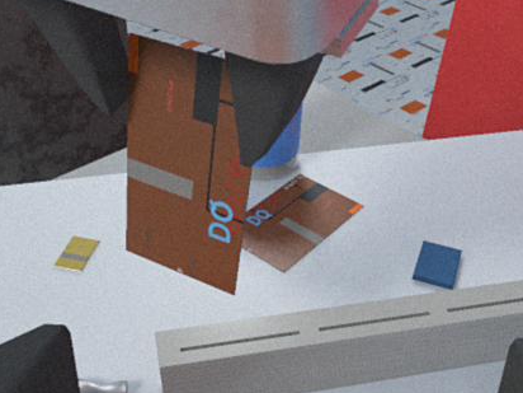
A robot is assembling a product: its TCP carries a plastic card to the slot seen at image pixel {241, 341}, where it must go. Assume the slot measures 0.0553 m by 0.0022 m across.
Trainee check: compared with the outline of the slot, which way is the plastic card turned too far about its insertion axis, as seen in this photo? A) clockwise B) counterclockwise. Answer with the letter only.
A
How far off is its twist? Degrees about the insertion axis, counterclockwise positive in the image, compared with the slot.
-42
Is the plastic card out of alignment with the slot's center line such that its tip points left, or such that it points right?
Left
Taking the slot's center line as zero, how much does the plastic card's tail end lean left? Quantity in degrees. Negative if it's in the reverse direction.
-7
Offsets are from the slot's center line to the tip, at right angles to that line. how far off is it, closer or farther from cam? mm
farther, 6.7 mm
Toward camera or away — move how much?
6.7 mm toward the camera.
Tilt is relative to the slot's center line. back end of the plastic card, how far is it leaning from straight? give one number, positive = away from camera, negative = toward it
+13°
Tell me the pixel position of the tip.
[178, 272]
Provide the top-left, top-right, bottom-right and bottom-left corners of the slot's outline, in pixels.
[180, 348], [299, 330], [300, 334], [181, 351]
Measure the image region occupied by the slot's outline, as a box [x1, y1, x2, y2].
[180, 330, 300, 351]
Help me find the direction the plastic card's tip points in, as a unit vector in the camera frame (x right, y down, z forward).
[-0.14, 0.82, 0.56]
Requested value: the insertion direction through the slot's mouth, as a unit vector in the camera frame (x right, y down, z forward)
[-0.03, 0.67, 0.74]
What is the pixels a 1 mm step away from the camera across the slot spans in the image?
1.7
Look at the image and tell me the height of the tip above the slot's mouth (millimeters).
38.0 mm
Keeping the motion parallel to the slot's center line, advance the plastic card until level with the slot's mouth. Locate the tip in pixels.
[184, 332]
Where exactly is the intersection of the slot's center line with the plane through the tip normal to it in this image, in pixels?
[241, 281]
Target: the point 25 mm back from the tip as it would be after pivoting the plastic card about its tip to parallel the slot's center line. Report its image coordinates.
[173, 224]
